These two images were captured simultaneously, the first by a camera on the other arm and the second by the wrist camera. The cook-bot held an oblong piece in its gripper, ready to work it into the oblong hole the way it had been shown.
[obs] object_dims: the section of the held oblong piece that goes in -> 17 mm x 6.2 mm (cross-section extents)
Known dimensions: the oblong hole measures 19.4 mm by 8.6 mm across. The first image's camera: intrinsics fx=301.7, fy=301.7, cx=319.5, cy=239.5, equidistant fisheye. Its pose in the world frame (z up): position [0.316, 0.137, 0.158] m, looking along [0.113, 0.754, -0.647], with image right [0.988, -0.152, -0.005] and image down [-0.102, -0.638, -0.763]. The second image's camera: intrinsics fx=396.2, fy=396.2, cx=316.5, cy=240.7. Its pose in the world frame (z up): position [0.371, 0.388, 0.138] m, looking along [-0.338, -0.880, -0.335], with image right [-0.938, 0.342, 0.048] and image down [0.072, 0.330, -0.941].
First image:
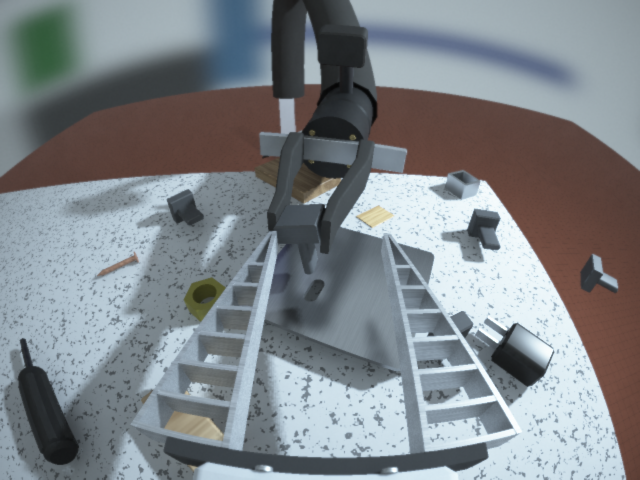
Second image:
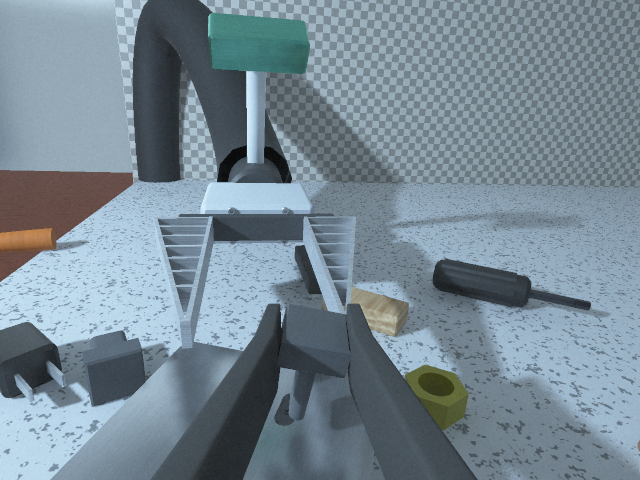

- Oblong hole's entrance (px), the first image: (314, 290)
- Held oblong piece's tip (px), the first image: (311, 266)
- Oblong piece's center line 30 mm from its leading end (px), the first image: (302, 226)
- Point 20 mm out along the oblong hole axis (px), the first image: (313, 267)
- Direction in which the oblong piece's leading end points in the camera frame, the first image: [0.16, 0.80, 0.57]
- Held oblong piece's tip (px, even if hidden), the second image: (296, 404)
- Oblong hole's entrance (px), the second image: (288, 408)
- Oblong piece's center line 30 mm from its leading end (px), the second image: (312, 343)
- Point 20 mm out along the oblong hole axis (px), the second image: (289, 369)
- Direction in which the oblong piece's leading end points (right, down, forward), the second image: [-0.21, 0.90, 0.37]
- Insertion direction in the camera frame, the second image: [-0.05, 0.94, 0.33]
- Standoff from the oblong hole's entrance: 11 mm
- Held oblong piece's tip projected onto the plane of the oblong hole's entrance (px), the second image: (296, 426)
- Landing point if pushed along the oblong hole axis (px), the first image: (311, 278)
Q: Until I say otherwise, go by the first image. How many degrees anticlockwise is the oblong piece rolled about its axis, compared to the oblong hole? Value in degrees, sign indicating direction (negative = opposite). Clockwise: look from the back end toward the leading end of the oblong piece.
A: 14
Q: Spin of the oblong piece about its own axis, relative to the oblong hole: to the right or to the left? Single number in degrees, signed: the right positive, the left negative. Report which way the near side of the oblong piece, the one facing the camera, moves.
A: 14
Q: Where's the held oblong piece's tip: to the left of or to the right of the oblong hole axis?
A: Left
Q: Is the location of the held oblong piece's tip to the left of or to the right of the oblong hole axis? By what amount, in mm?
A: Left, 1 mm
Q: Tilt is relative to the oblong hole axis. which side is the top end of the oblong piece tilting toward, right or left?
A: left
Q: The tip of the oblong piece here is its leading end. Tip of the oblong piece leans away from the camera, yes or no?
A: No
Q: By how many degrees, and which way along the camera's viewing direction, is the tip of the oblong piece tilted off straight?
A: 5° toward the camera
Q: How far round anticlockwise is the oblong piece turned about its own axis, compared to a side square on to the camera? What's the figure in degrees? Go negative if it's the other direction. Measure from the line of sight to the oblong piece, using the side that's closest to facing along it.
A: -21
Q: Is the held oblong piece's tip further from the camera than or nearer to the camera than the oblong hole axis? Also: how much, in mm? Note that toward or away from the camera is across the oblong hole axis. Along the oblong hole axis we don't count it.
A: Further, 10 mm
